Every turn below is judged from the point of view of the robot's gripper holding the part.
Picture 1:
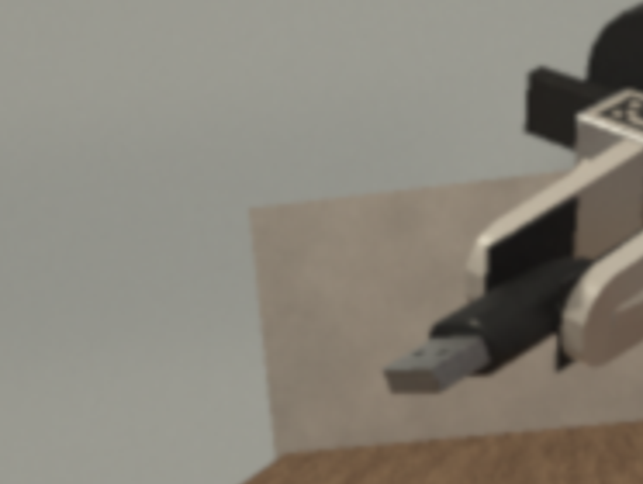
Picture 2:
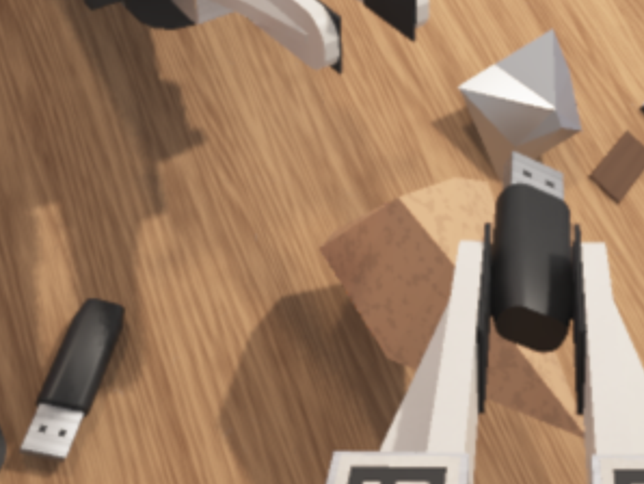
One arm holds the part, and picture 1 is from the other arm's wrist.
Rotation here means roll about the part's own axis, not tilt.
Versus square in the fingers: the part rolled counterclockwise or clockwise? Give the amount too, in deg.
Clockwise, 28°

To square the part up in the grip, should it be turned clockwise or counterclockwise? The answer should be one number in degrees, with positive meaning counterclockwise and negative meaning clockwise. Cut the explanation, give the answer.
28
